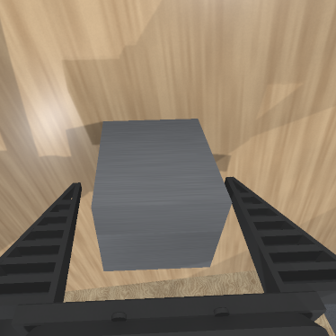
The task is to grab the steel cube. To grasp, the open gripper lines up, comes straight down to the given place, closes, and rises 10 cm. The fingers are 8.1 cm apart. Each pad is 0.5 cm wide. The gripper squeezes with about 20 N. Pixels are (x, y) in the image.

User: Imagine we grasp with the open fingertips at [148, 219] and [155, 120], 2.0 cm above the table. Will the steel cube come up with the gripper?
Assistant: Yes
